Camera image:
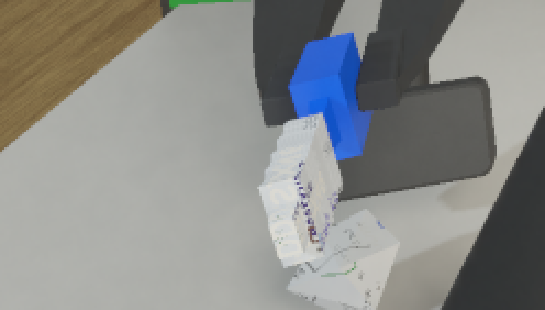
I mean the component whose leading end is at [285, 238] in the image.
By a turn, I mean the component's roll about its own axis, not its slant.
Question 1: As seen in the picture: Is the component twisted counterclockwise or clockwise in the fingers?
counterclockwise
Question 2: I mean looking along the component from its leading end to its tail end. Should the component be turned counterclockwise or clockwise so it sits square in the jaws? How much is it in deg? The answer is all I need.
6° clockwise
